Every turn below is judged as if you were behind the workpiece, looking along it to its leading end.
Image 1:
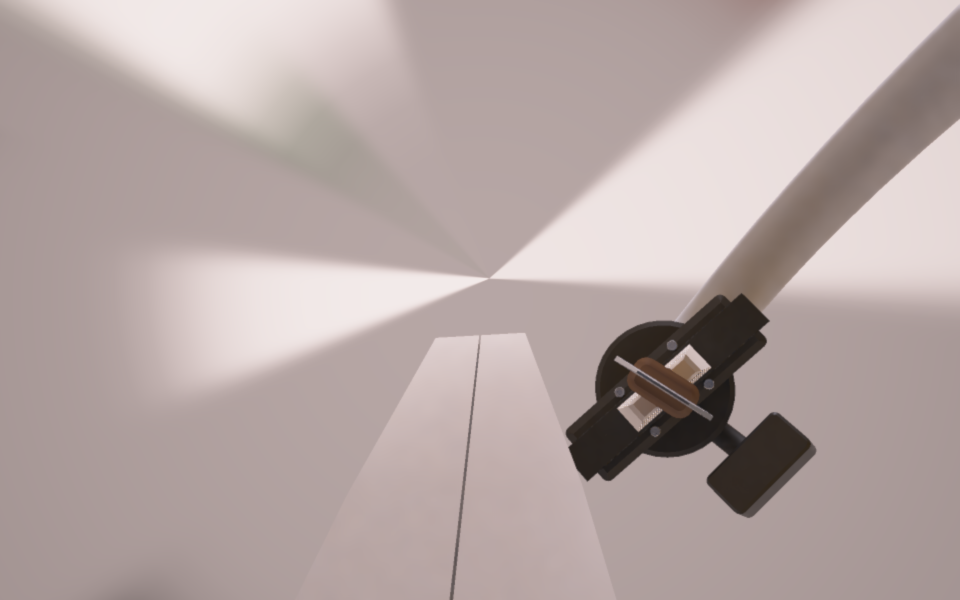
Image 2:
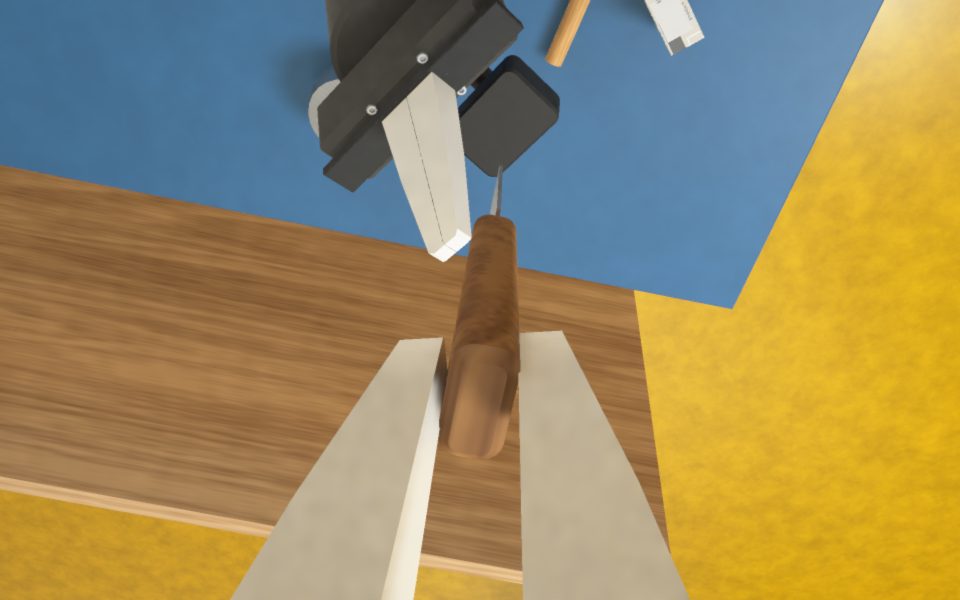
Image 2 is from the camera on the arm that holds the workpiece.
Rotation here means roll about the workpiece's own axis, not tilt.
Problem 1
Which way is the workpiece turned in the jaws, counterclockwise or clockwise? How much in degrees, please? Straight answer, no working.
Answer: 15.3 degrees clockwise
